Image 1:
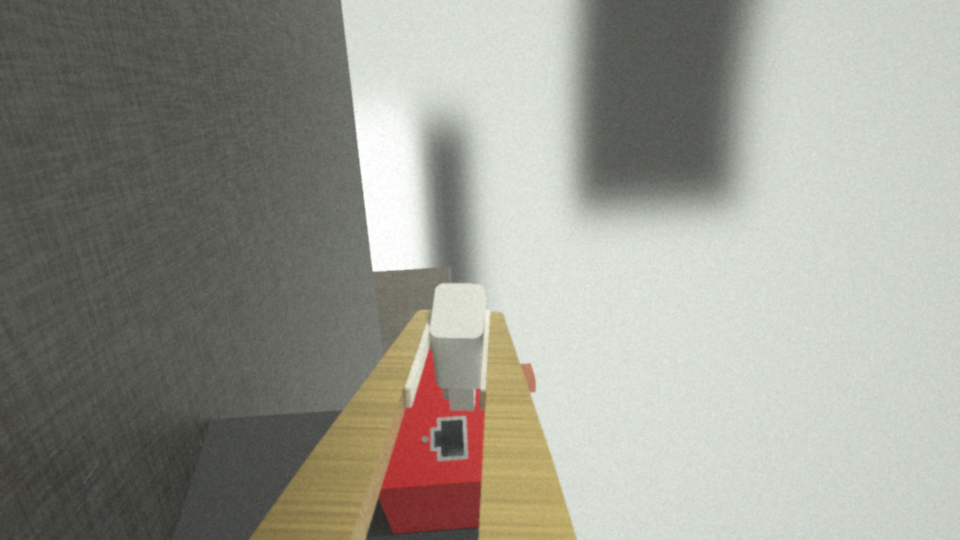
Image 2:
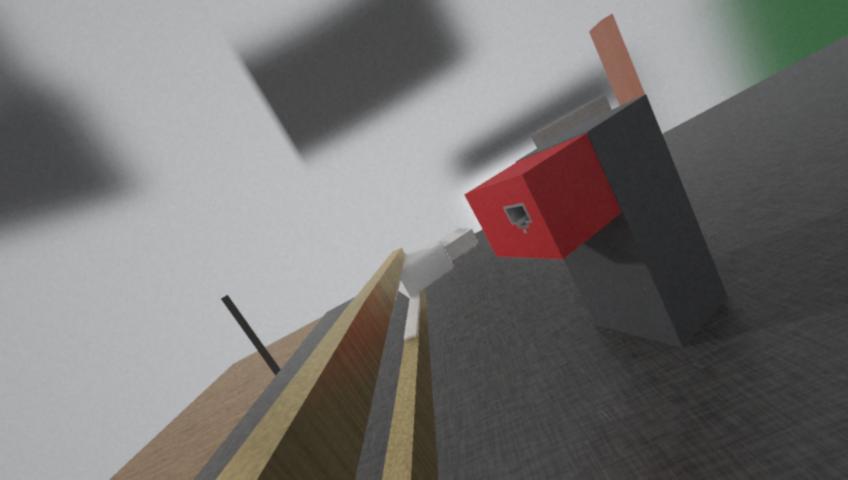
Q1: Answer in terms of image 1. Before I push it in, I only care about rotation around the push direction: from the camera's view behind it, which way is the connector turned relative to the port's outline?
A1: Clockwise
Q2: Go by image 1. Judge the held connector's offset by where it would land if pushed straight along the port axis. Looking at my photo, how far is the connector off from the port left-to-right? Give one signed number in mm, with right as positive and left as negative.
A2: +4.6 mm
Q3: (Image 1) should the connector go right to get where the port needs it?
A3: no
